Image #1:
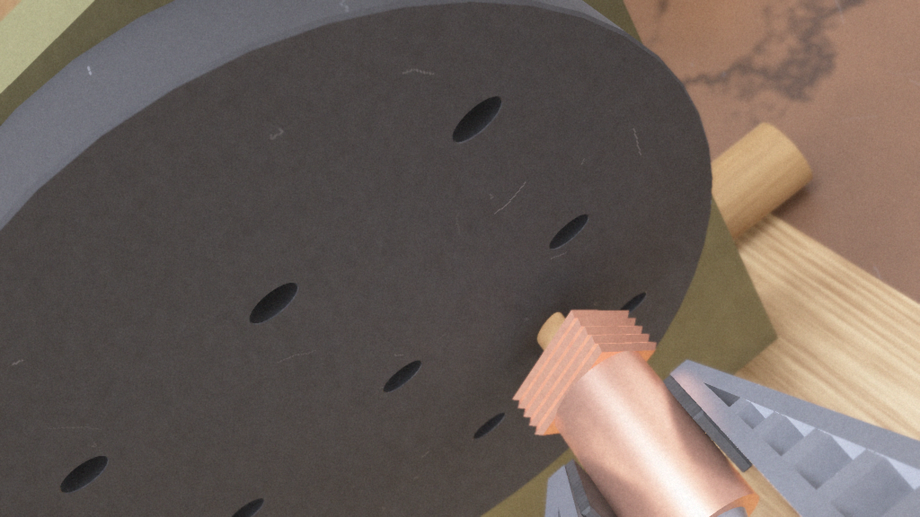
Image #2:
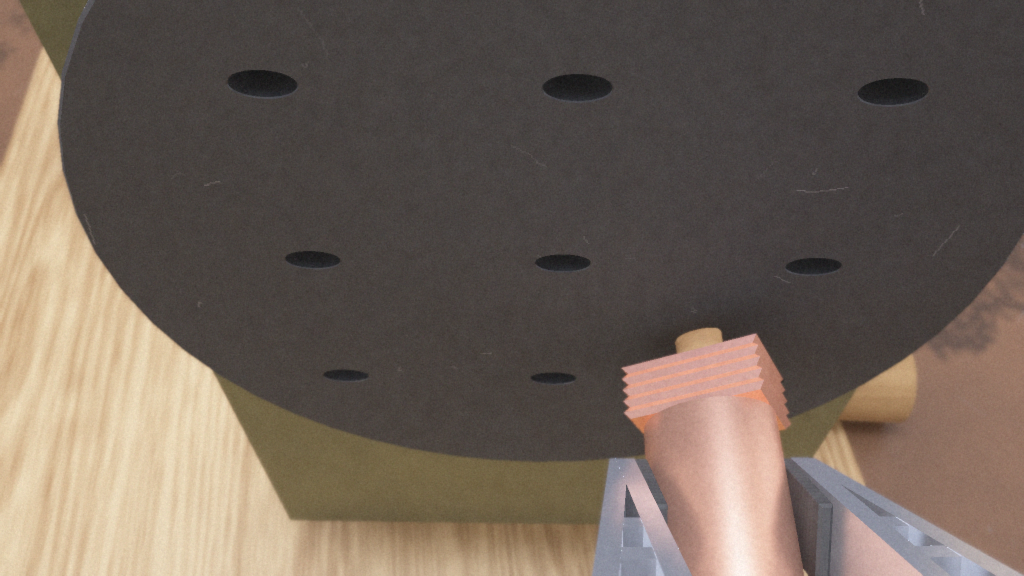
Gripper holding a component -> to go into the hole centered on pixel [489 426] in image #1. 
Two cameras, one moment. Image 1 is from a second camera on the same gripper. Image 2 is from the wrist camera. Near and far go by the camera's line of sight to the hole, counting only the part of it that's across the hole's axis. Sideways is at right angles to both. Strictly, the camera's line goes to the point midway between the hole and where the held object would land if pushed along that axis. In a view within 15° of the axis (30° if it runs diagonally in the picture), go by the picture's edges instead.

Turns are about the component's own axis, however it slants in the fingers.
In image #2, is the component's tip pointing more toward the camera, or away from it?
Away
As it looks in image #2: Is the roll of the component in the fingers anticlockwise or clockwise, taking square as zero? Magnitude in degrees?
Anticlockwise, 29°
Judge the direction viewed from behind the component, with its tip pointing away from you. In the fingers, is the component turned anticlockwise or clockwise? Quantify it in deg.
Anticlockwise, 29°
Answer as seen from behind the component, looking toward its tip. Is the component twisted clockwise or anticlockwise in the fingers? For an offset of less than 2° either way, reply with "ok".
Anticlockwise
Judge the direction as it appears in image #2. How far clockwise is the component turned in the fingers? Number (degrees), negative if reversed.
-29
